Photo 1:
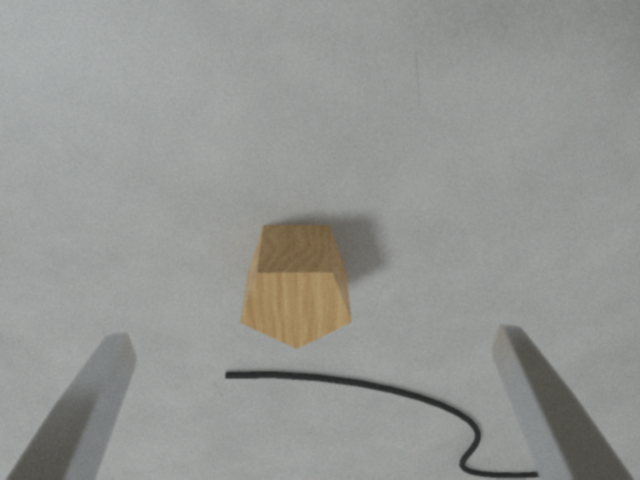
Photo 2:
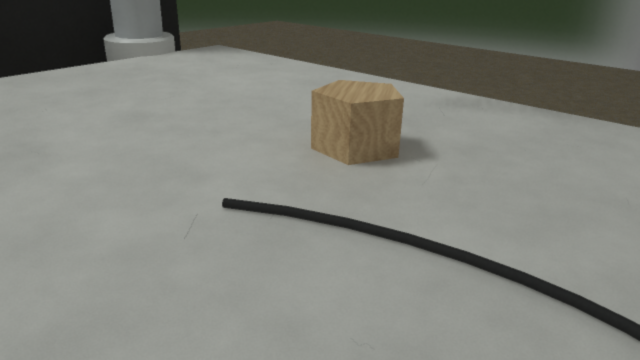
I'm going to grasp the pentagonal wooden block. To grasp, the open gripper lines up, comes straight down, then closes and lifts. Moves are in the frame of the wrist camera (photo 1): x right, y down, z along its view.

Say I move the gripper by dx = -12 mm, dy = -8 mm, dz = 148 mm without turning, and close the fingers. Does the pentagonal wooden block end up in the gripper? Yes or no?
Yes
